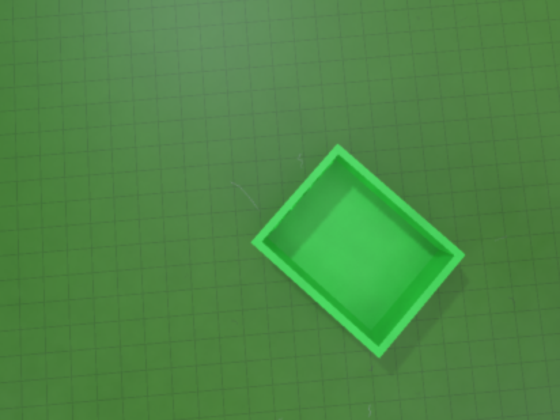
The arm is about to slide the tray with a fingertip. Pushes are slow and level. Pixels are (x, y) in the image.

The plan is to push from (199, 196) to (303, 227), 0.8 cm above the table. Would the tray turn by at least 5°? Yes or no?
No
